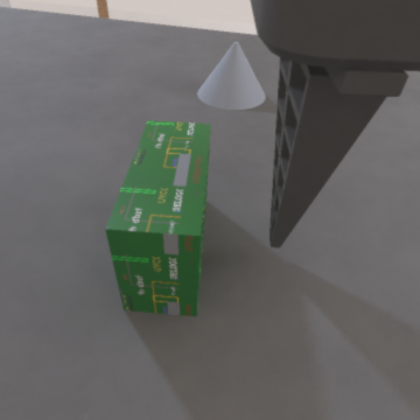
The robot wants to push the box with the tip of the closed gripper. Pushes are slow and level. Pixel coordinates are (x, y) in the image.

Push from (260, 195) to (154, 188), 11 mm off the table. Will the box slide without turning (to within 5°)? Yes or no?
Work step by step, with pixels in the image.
In the image, it goes mostly left.
The center of mass is at (170, 210). Projected to the push's height, it's at (171, 234).
The push's line passes above the center of mass.
Pushing left, above the center of mass, turns it counterclockwise.
Answer: No
